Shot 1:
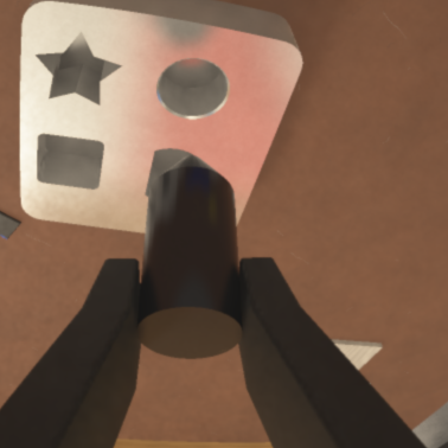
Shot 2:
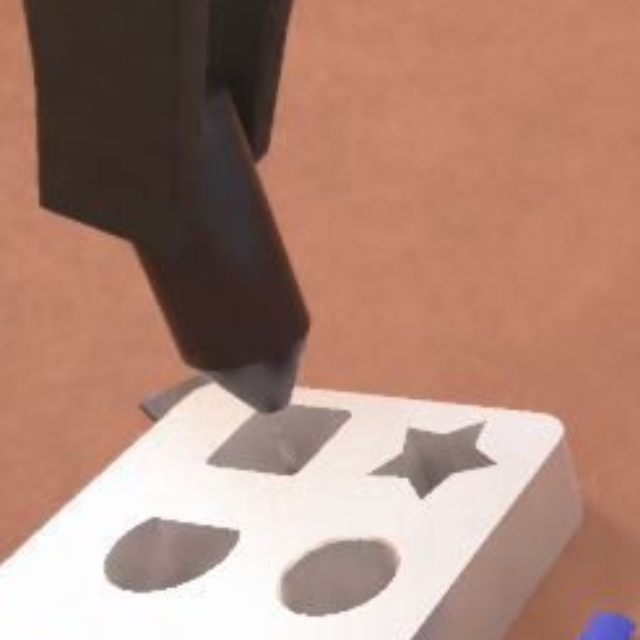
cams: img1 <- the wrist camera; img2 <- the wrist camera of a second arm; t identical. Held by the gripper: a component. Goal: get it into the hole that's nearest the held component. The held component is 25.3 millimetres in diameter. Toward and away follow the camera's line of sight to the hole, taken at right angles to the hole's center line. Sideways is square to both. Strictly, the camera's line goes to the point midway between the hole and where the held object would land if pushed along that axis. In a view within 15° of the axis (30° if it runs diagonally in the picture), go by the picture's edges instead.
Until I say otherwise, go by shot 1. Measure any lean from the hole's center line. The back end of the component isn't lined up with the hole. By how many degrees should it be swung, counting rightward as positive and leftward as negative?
+2°
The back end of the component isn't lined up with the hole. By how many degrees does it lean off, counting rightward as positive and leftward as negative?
-2°
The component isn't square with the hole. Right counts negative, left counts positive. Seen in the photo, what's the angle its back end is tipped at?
2°
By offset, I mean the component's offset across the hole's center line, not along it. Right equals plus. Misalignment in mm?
-1.4 mm
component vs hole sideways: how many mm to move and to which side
1.4 mm, right
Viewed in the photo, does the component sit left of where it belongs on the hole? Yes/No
Yes
